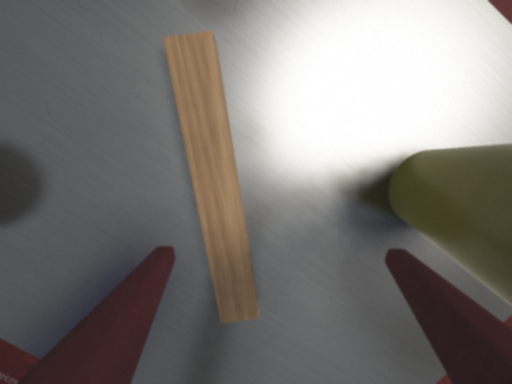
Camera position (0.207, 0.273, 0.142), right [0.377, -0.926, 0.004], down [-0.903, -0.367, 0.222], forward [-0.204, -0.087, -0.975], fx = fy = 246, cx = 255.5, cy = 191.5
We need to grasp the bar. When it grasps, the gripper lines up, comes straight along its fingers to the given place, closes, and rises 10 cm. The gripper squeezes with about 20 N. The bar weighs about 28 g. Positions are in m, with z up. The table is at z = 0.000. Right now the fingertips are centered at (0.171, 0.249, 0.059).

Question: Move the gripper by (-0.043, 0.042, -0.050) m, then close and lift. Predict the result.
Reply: A finger hits the bar on the way in.

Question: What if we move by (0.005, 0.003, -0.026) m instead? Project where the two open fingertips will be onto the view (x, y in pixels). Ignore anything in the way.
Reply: (189, 214) and (356, 216)

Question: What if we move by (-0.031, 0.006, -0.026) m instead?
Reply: (159, 277) and (316, 279)

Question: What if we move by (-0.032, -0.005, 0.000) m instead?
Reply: (162, 327) and (358, 329)

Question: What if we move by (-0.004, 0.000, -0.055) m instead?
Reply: (202, 215) and (333, 217)
